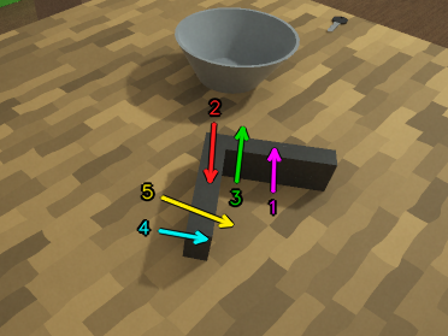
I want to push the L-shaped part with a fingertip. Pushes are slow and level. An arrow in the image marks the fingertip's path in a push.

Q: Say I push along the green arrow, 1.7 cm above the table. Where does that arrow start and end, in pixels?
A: From (236, 181) to (242, 128)

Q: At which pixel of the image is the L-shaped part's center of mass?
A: (238, 178)

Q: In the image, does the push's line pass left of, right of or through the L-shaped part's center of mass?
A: Through it

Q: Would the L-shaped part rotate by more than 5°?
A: No
